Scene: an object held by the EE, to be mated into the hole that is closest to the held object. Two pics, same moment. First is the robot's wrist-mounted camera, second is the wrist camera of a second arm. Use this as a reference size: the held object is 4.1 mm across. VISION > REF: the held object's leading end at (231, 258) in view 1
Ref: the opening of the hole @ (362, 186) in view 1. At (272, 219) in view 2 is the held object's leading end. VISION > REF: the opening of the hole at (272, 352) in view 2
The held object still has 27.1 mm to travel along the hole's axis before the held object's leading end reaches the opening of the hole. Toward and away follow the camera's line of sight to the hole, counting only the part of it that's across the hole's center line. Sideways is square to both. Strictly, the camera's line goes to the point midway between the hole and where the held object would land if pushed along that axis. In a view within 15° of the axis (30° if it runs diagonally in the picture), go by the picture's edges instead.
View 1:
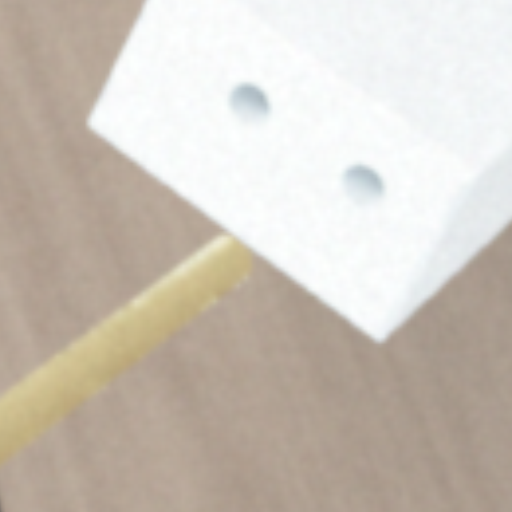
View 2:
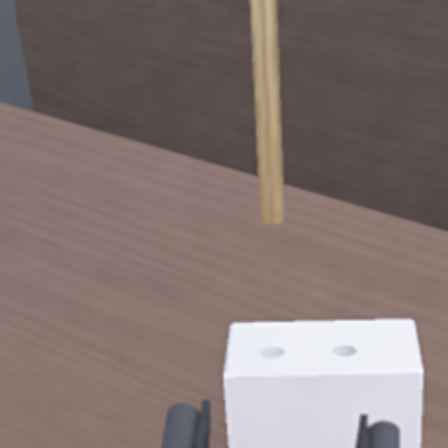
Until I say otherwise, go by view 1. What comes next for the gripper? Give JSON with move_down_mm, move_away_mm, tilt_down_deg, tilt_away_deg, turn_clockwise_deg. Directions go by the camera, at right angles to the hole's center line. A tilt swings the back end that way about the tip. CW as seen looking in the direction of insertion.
{"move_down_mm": 2.3, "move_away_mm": 2.5, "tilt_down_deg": 1, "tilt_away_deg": 1, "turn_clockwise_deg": 0}
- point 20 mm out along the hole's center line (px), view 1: (267, 263)
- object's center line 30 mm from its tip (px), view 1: (53, 391)
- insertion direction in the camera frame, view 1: [0.55, -0.24, 0.80]
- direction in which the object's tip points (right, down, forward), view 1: [0.55, -0.21, 0.81]
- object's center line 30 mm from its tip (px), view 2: (264, 38)
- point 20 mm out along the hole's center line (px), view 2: (267, 252)
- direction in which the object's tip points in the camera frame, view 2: [0.01, 0.82, 0.58]
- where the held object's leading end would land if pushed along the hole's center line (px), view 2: (279, 359)
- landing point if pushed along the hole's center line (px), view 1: (364, 154)
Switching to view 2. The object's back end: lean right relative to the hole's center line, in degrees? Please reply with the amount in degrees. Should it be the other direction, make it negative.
0
